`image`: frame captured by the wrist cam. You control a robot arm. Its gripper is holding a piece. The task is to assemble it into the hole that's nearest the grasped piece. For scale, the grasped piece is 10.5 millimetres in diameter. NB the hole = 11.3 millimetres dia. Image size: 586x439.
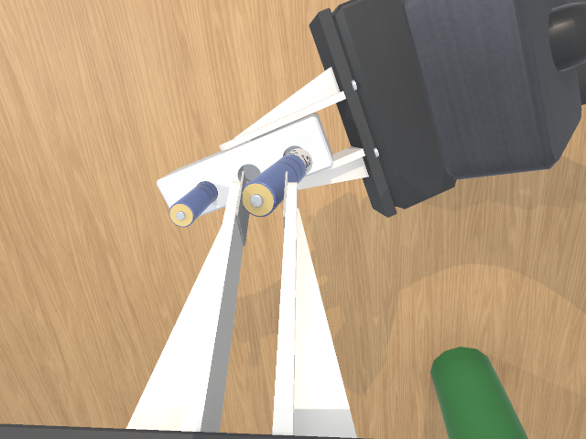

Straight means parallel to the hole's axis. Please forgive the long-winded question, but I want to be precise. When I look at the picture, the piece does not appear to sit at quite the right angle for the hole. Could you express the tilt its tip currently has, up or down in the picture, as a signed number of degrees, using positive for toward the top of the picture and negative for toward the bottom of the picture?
+3°
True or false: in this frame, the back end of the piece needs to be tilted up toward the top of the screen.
True
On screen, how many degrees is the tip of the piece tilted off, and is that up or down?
3°, up
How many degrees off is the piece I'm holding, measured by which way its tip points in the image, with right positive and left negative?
11°
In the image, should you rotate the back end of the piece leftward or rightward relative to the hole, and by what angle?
Rightward, 11°
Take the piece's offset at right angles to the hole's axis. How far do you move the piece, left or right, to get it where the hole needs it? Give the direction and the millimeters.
3.9 mm left
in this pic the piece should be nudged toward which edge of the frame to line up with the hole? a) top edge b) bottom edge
b
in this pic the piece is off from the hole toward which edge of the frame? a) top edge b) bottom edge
a
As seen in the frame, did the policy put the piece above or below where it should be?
Above
